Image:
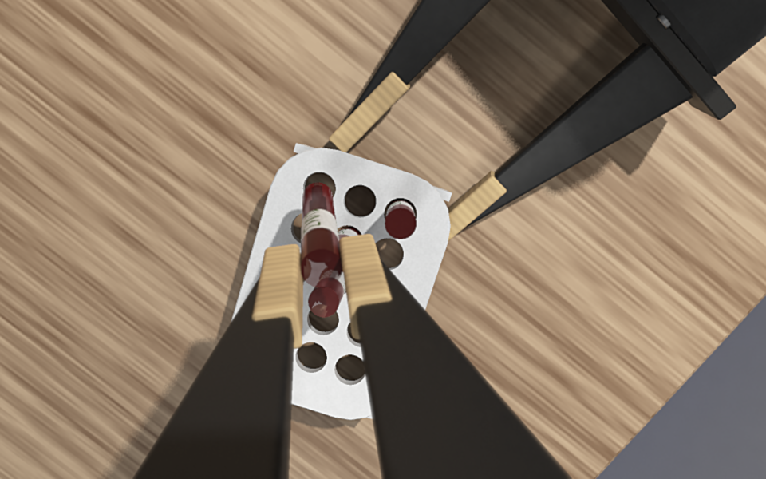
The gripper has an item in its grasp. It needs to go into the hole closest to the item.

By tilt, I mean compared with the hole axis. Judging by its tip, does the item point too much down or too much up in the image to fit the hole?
up
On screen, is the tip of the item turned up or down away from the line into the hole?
up
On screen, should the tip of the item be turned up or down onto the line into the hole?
down
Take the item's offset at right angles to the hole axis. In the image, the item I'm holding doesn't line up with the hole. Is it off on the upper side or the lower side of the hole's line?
lower
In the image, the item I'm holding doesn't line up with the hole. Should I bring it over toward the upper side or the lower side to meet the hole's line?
upper
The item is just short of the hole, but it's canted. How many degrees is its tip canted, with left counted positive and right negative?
+8.3°
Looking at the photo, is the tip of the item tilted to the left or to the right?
To the left.
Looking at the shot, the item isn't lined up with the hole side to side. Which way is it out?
Right
